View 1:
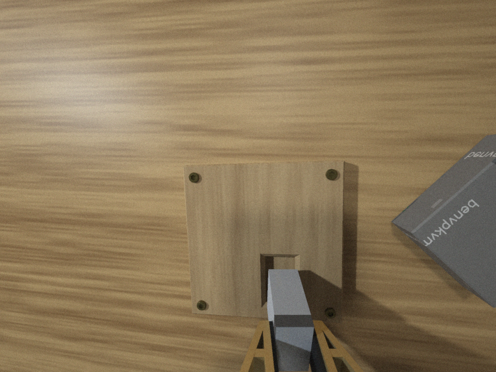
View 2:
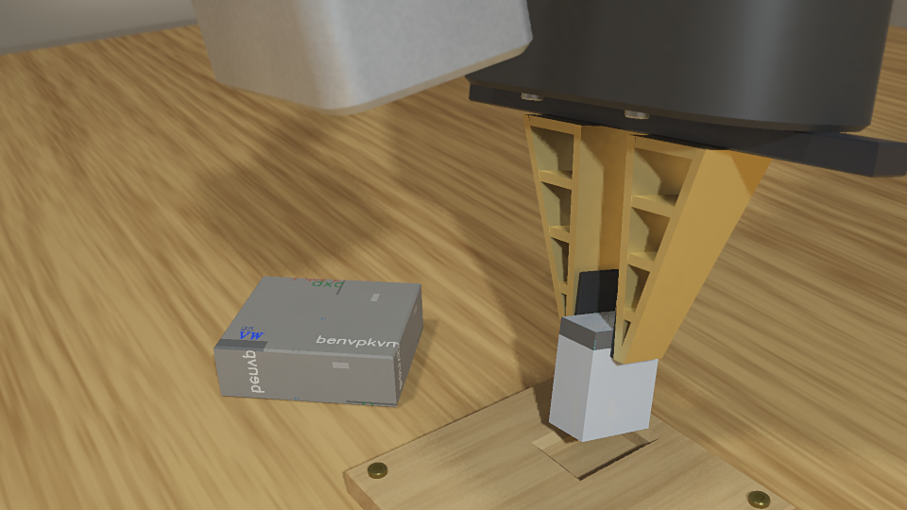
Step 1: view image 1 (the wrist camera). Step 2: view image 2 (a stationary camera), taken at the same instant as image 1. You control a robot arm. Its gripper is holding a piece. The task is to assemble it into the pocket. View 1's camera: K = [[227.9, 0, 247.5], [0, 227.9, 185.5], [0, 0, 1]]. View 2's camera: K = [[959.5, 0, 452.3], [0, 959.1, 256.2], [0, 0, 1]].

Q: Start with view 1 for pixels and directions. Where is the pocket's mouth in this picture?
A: [280, 282]

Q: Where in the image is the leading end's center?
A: [281, 288]

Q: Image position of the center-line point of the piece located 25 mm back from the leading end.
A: [292, 345]

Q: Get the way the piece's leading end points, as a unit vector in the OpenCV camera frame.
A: [0.00, -0.34, 0.94]

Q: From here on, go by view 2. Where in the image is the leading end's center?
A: [598, 425]

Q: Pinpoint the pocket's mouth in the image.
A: [596, 439]

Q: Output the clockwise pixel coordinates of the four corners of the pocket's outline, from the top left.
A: [541, 443], [610, 409], [650, 436], [580, 473]

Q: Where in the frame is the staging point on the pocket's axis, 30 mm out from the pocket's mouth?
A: [601, 332]

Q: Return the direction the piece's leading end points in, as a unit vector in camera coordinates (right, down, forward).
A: [-0.09, 0.97, 0.23]

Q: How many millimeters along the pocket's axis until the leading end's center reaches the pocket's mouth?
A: 3 mm

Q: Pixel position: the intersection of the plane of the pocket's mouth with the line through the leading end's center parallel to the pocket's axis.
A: [598, 436]

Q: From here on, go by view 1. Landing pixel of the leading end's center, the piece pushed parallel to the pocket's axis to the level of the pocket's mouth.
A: [281, 284]

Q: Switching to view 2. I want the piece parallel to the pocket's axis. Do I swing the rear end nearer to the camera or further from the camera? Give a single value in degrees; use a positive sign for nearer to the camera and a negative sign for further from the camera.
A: 14.6

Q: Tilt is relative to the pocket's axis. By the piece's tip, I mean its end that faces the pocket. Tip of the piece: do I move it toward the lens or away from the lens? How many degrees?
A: Away from the lens, 14.6°

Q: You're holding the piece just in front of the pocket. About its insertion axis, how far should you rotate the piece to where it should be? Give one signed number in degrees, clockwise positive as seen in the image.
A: -2.8°

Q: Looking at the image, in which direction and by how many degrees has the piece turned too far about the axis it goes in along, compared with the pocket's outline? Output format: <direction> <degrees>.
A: clockwise 2.8

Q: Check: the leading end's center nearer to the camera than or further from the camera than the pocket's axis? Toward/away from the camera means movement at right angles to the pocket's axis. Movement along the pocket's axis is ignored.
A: further

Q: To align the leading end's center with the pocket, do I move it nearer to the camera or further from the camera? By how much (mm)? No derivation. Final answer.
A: nearer, 1 mm

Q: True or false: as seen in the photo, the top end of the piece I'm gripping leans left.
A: False

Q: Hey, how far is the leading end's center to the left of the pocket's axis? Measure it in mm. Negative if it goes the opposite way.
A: 0

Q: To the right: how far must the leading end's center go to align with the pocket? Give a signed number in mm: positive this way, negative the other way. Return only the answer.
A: 0

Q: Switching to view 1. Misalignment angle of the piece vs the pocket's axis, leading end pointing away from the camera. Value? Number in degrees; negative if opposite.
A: -13.4
